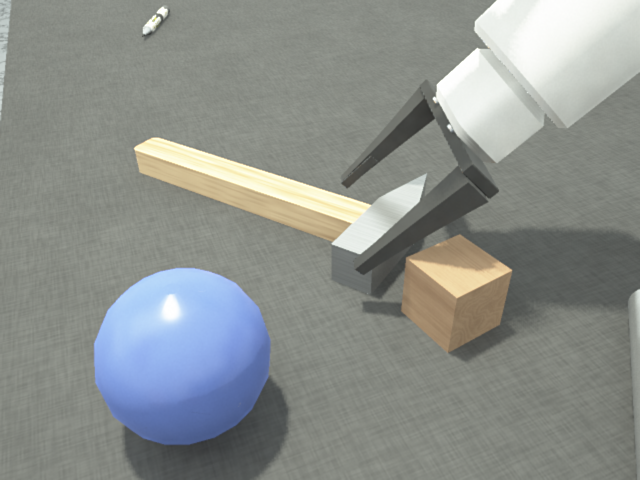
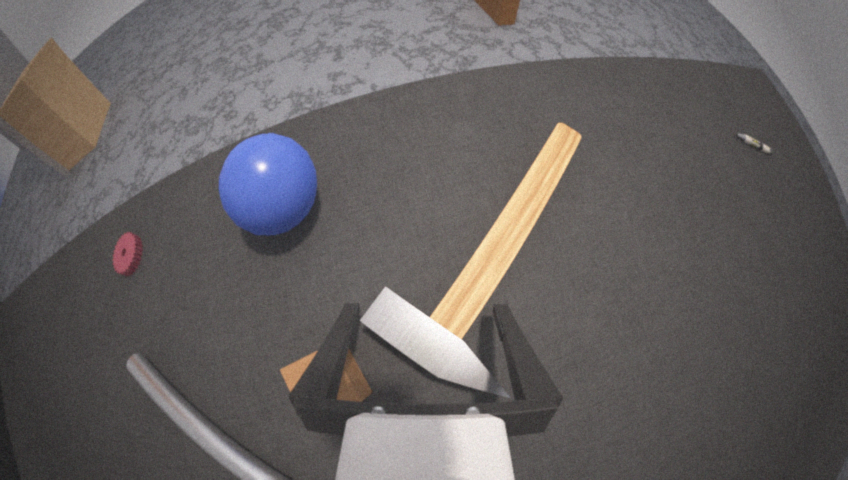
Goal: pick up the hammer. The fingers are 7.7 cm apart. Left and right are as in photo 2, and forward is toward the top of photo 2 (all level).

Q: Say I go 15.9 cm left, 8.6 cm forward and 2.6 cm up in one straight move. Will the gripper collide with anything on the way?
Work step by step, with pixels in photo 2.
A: Path of the gripper's tip: (426, 308) to (201, 169)
Height above the table: 2.3 cm to 4.9 cm
After 9.6 cm, a finger hits the ball at (236, 223).
Answer: Yes
